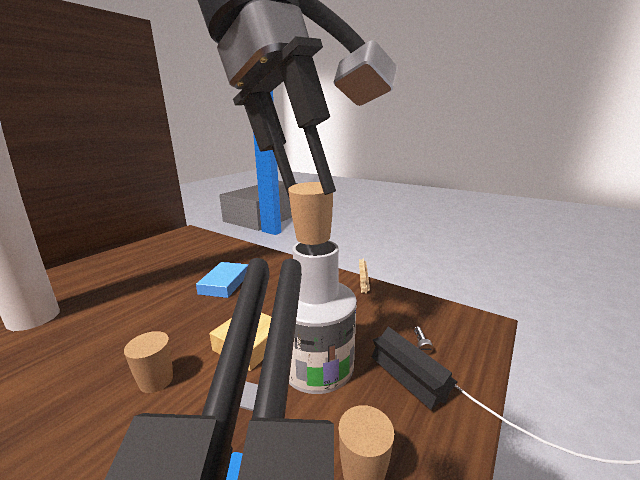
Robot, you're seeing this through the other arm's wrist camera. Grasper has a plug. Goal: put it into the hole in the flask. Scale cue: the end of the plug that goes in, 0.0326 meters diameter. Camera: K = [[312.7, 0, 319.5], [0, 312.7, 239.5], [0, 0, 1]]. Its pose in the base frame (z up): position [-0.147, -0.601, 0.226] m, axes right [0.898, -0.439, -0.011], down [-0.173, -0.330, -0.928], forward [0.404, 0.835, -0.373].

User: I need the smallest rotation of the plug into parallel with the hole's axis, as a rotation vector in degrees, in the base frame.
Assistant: [-2, 3, 0]
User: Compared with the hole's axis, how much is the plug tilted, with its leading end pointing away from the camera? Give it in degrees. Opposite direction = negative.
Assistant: 3
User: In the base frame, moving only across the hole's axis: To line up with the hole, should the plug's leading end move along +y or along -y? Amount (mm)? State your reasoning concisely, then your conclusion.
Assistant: Move right ≈ 1.7 mm, along [0.91, -0.42, 0.00]
Move farther from the camera ≈ -3.1 mm, along [0.42, 0.91, 0.00]
y: 1.7 × -0.42 + -3.1 × 0.91 = -3.5 mm
=> -y, 3.5 mm
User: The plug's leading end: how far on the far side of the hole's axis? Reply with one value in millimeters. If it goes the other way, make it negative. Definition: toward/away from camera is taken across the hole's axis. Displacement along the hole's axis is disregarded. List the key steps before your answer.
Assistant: Leading end at (313, 237), hole at (315, 247)
Gap along the axis ≈ 7.7 mm
Pushed straight in, it lands at (313, 245)
Its miss has a component of 1.4 px farther from the camera
Scale that way ≈ 0.47 px/mm
Offset = 1.4 / 0.47 = 3.0 mm
=> 3.0
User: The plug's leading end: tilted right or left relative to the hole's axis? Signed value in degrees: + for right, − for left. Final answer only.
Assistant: 2
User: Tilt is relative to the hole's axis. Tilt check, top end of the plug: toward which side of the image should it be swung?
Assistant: Right
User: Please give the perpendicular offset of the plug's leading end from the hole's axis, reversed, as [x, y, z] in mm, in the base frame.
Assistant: [0.3, -3.5, 0.0]
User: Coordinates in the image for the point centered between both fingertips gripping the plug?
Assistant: (312, 198)
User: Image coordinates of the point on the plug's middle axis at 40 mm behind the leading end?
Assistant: (310, 190)
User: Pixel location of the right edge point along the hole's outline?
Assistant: (335, 246)
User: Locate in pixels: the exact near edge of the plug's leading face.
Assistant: (313, 244)
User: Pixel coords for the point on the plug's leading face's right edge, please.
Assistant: (330, 236)
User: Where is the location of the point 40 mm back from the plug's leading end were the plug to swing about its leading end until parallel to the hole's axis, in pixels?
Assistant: (312, 189)
